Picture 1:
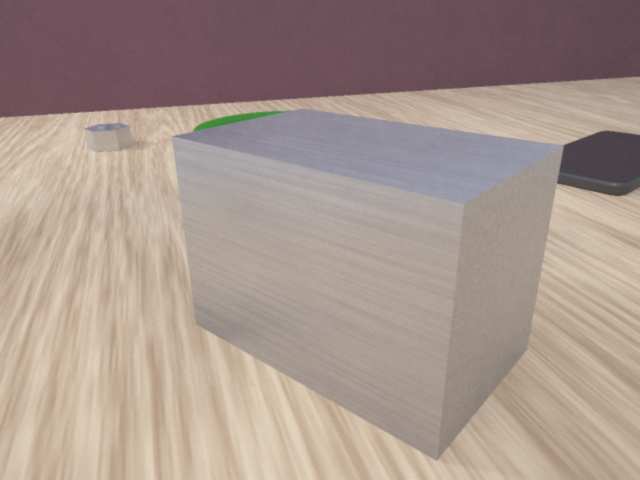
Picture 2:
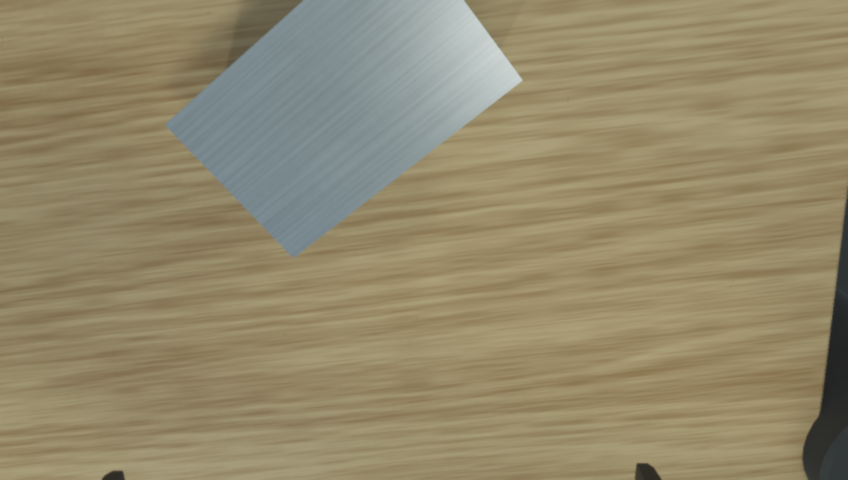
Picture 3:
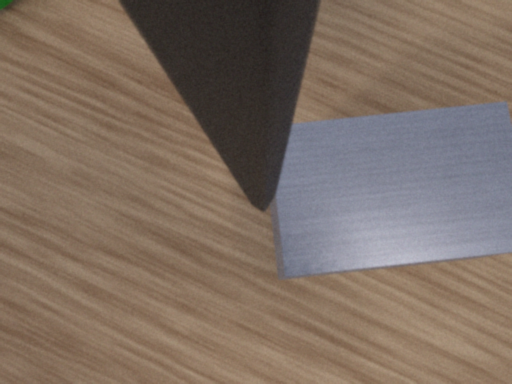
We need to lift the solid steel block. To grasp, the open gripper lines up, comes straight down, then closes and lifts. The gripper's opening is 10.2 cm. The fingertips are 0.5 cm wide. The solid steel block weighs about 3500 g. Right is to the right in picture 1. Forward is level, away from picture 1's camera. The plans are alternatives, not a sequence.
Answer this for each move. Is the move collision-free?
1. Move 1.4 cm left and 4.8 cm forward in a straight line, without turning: Yes
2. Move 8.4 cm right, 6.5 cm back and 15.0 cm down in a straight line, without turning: No
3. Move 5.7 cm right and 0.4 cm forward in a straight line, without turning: Yes
